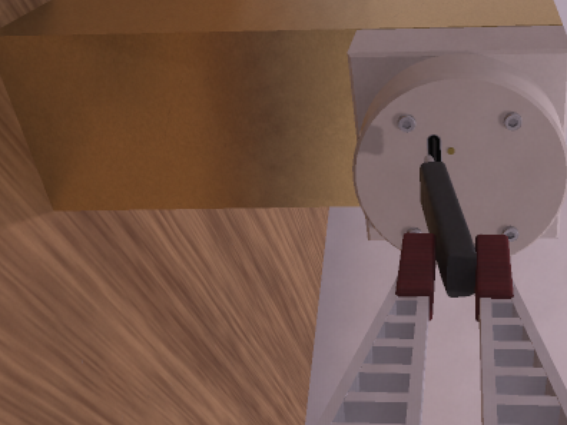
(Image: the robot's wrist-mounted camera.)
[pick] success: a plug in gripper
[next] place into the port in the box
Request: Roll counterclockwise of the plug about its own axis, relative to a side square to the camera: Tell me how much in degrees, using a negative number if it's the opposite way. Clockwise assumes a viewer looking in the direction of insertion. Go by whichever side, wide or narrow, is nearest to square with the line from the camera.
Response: -15.5
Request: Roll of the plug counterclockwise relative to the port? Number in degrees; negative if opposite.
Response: -2.4
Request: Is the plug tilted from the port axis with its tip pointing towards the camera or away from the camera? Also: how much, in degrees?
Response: 1.3° away
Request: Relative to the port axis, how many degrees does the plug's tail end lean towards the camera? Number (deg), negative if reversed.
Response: 1.3
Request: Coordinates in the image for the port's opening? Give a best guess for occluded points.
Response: (434, 151)
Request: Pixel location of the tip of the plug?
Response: (428, 169)
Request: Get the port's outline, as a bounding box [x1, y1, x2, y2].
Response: [427, 135, 441, 166]
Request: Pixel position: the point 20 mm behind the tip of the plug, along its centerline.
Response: (440, 208)
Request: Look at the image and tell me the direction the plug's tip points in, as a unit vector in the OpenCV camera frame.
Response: [-0.17, -0.55, 0.82]
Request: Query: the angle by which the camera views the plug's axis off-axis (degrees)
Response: 27.9
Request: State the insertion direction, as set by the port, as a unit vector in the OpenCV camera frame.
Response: [0.01, -0.56, 0.83]
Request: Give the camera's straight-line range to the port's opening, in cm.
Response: 19.3 cm
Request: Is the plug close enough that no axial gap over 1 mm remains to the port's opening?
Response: no
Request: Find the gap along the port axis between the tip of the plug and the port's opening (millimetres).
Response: 11
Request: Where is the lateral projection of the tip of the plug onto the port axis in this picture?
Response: (432, 169)
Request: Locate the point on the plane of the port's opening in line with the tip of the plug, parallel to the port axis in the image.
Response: (430, 151)
